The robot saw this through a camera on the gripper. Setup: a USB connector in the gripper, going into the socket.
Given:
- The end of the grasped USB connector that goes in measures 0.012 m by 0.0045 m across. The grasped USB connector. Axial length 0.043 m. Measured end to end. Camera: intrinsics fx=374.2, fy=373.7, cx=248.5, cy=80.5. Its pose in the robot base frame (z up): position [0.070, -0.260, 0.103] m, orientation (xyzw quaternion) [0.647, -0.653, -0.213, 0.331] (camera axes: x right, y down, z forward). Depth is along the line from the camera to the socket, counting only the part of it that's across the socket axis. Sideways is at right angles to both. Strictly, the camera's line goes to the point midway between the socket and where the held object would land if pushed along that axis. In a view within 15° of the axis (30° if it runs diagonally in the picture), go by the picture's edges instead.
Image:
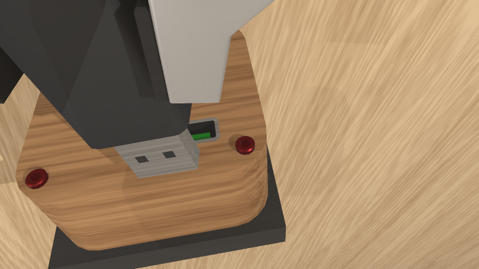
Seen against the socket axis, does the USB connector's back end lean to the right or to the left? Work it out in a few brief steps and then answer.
Tip at [169, 164]
30 mm back along its center line: [85, 43]
If it were straight, that would be at [125, 46]
The difference has a component of 39.0 px to the left
At about 7.64 px/mm, that's 39.0 / 7.64 = 5.1 mm
Its back end leans asin(5.1 / 30) = 10° that way, so its tip points to the right
Answer: left
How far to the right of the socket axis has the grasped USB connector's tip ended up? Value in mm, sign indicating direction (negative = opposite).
-5.5
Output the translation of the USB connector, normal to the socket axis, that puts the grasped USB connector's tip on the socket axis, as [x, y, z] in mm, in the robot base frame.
[0.3, -3.0, -11.7]
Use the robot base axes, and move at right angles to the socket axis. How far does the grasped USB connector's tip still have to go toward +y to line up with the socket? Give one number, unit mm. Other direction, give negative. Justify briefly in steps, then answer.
Move to the right ≈ 5.5 mm, along [0.10, -0.97, -0.22]
Move further from the camera ≈ 10.7 mm, along [-0.02, 0.22, -0.98]
y: 5.5 × -0.97 + 10.7 × 0.22 = -3.0 mm
Answer: -3.0
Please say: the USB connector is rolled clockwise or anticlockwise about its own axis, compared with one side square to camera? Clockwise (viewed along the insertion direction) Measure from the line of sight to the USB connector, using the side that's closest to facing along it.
clockwise
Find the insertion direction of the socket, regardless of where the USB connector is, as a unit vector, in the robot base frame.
[-0.99, -0.11, 0.00]
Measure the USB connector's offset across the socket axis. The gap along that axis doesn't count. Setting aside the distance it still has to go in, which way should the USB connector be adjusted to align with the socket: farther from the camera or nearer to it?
Farther
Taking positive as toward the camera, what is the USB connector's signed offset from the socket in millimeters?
+10.7 mm
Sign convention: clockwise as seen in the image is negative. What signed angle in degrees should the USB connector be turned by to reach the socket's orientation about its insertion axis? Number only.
8
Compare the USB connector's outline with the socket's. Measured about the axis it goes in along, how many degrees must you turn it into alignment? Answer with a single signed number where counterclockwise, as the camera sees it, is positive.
+8 degrees
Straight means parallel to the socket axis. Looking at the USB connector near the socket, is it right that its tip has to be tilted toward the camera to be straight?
No
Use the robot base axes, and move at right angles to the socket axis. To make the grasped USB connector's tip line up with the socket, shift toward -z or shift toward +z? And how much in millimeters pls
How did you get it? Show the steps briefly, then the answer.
Move to the right ≈ 5.5 mm, along [0.10, -0.97, -0.22]
Move further from the camera ≈ 10.7 mm, along [-0.02, 0.22, -0.98]
z: 5.5 × -0.22 + 10.7 × -0.98 = -11.7 mm
Answer: 11.7 mm -z
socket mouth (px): [188, 132]
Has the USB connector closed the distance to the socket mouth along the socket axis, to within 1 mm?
no
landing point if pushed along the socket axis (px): [176, 180]
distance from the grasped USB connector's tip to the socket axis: 12.0 mm
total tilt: 12°
